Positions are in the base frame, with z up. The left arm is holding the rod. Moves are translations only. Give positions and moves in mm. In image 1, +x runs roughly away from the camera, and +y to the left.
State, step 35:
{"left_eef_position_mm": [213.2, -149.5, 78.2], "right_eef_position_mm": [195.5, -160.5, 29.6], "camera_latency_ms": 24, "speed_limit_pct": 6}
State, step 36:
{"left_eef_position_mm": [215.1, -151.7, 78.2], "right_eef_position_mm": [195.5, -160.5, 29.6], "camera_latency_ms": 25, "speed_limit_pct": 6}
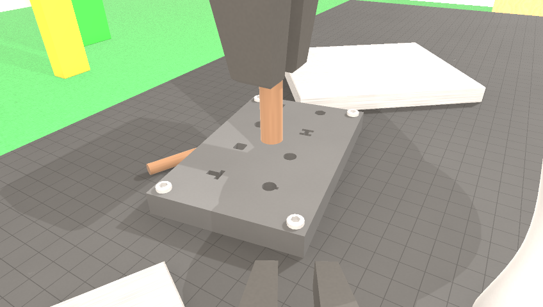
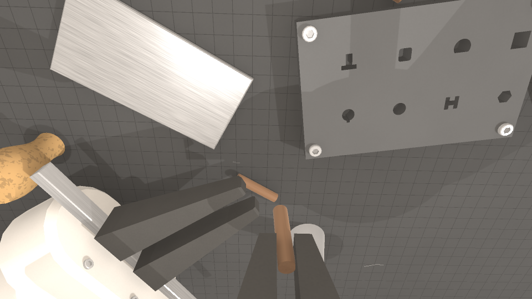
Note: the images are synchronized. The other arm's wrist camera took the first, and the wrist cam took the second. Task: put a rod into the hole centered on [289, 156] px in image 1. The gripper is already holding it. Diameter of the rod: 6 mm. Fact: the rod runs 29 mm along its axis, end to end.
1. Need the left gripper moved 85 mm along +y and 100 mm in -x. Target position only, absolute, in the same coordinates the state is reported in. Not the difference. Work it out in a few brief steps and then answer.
Now at [215.1, -151.7, 78.2]
Move by [-100.0, 85.0, 0.0]
x: 215.1 - 100.0 = 115.1
y: -151.7 + 85.0 = -66.7
z: 78.2 + 0.0 = 78.2
Answer: [115.1, -66.7, 78.2]
